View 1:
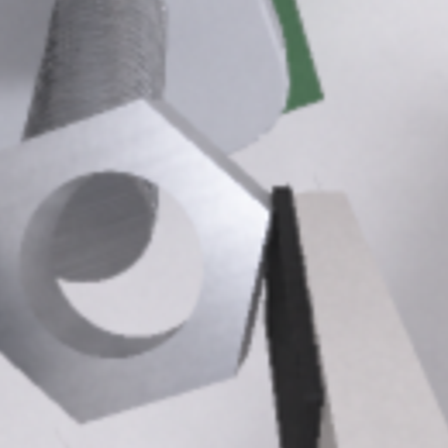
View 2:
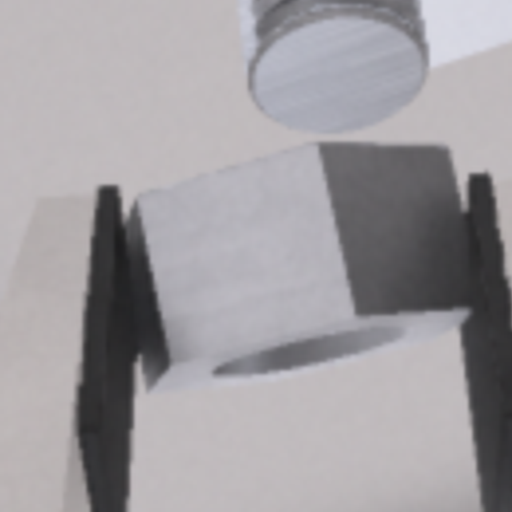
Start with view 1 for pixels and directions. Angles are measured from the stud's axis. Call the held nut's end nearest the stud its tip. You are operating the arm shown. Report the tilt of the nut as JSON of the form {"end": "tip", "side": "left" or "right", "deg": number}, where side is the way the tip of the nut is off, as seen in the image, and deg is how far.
{"end": "tip", "side": "right", "deg": 10}
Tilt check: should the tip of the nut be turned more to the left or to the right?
left
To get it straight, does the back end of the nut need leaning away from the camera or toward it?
Away from the camera
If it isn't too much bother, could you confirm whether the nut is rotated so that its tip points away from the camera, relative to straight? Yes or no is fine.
Yes
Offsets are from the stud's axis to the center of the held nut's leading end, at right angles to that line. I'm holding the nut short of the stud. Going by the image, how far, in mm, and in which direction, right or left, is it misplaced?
5.9 mm, right
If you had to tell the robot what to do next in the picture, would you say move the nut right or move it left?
I'd say move it left.
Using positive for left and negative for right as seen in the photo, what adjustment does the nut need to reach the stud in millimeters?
+5.9 mm
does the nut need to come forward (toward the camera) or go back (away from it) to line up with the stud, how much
back, 2.9 mm
